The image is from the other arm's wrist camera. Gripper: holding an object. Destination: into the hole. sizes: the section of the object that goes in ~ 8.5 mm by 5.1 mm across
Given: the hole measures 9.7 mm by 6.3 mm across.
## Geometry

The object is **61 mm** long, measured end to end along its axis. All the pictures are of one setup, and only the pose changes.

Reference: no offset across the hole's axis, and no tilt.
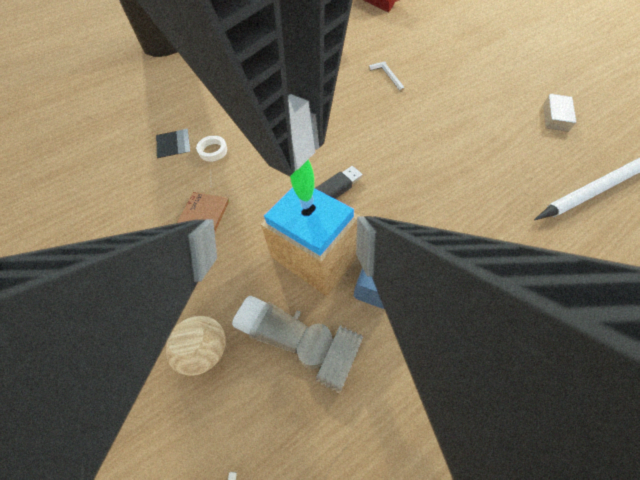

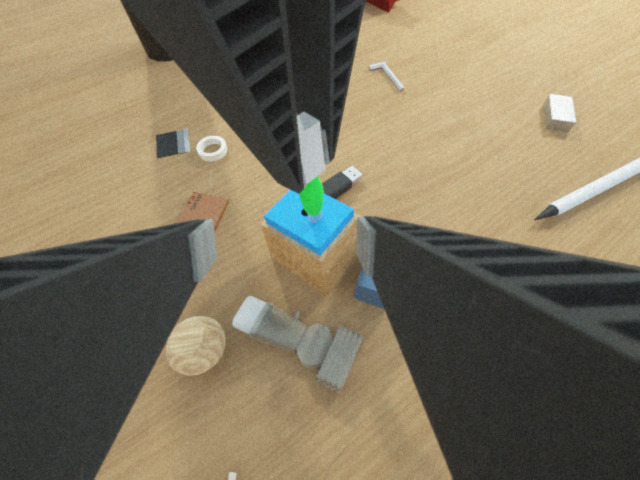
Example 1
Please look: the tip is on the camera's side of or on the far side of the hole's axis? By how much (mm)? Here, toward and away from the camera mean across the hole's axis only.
8 mm to the camera's side

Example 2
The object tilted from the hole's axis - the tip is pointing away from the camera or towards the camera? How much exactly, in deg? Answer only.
1° towards

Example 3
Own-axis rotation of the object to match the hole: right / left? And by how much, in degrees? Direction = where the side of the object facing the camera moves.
10° right

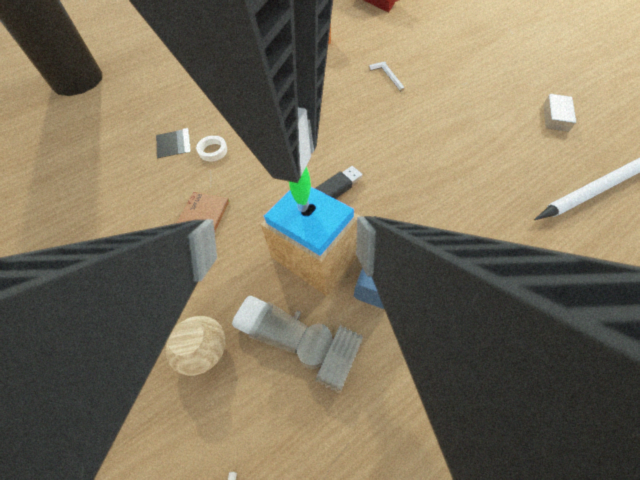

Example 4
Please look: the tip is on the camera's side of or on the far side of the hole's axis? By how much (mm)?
3 mm to the far side

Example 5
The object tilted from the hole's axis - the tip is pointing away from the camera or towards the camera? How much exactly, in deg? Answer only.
2° away

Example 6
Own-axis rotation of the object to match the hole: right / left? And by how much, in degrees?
18° left

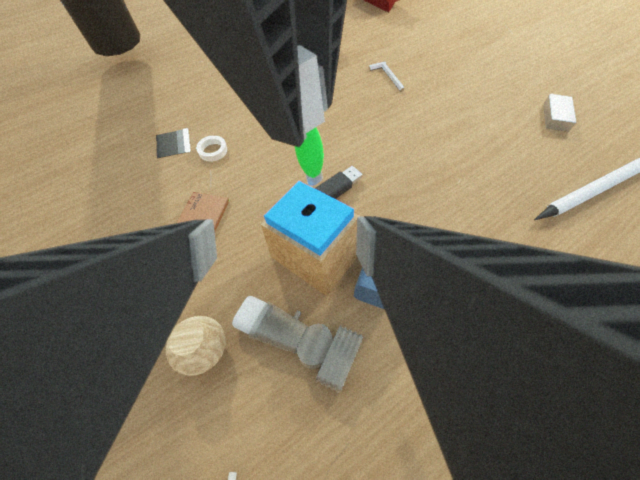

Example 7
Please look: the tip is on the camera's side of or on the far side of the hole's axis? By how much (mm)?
5 mm to the camera's side

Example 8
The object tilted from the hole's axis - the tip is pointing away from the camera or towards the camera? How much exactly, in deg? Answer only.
2° away

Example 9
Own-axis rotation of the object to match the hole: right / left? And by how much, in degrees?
15° right

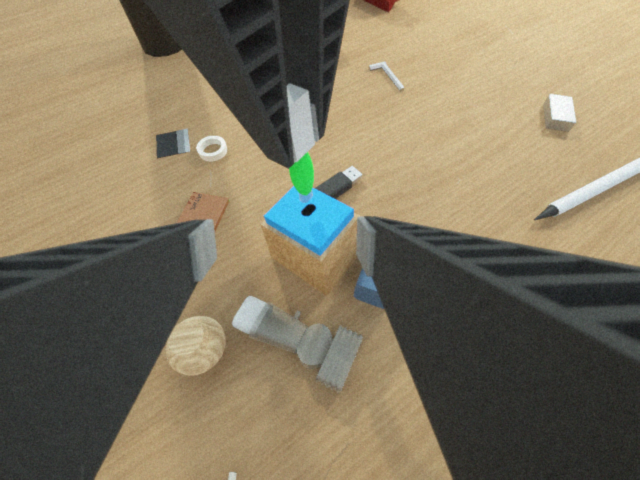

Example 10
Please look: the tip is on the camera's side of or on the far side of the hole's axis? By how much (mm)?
0 mm

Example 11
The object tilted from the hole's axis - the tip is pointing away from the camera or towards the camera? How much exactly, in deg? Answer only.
0°

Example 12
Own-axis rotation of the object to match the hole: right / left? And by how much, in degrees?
0°

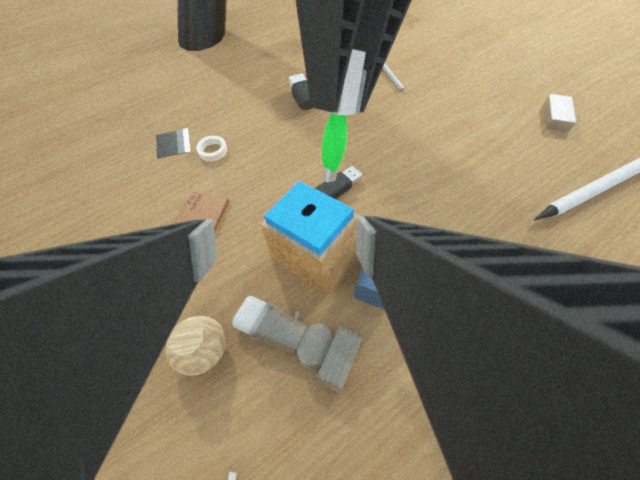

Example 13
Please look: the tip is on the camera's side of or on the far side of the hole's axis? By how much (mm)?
4 mm to the far side

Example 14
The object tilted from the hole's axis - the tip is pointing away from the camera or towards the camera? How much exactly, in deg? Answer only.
27° towards

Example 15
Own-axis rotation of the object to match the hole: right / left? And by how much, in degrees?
4° right

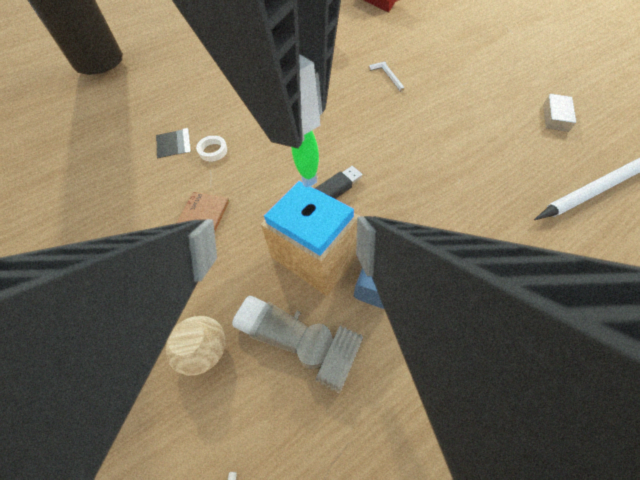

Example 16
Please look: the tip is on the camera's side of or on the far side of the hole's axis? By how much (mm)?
0 mm

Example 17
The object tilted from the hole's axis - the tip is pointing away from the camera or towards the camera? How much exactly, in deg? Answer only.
0°

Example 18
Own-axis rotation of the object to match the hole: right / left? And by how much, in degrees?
15° right
